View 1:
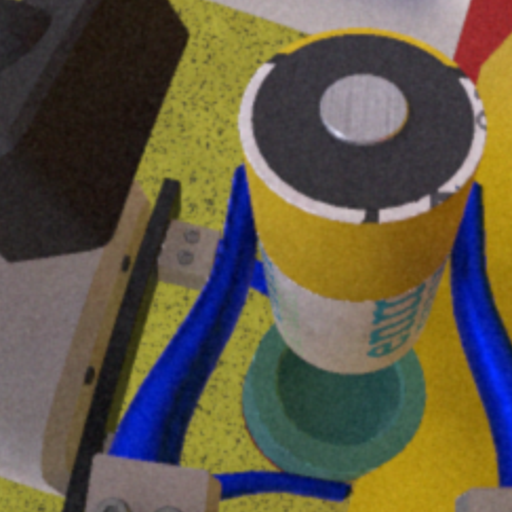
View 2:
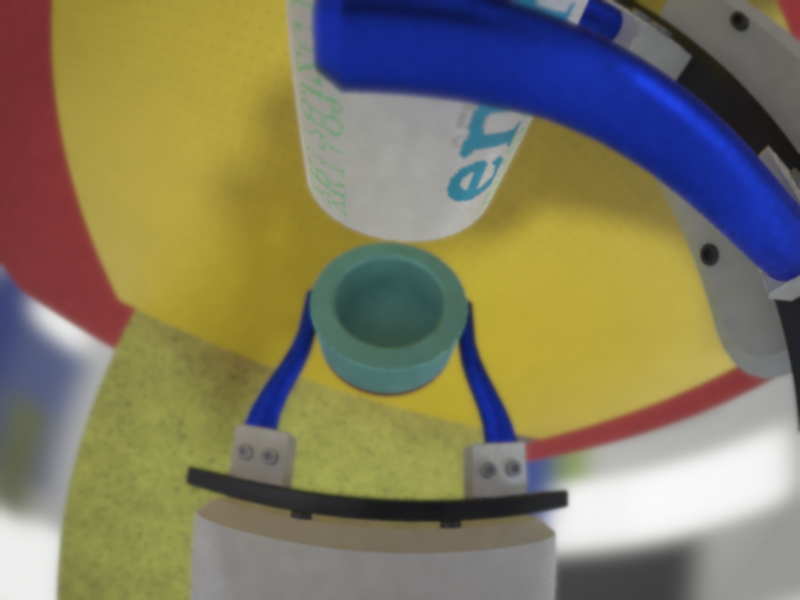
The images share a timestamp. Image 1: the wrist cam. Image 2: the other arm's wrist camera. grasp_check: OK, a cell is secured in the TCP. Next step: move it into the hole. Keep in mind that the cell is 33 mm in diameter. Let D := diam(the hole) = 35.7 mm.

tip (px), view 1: (350, 298)
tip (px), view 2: (401, 165)
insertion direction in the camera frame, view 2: [-0.06, 0.59, 0.80]
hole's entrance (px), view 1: (341, 383)
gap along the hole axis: 53.5 mm
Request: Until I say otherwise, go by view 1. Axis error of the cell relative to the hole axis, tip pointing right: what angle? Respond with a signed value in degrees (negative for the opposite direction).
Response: +13.6
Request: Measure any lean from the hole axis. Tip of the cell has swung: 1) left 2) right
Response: 2
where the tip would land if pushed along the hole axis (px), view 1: (300, 376)
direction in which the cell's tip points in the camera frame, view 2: [-0.11, 0.39, 0.91]
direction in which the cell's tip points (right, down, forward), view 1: [-0.08, 0.55, 0.83]
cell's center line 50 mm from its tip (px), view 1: (360, 160)
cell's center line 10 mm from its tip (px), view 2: (408, 120)
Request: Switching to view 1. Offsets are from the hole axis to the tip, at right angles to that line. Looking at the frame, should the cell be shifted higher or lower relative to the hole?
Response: Lower
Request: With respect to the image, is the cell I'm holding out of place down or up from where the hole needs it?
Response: up
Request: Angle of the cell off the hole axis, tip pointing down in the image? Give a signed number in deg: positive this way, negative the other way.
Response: -1.8
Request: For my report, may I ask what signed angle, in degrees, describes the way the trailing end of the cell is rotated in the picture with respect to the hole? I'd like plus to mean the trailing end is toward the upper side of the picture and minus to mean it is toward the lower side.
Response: -1.8°
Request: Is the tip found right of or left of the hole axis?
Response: left
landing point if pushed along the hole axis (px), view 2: (389, 327)
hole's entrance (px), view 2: (389, 296)
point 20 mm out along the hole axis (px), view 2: (392, 252)
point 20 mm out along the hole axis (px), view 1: (360, 360)
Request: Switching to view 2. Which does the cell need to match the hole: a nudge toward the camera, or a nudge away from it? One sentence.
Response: It needs a nudge away from the camera.
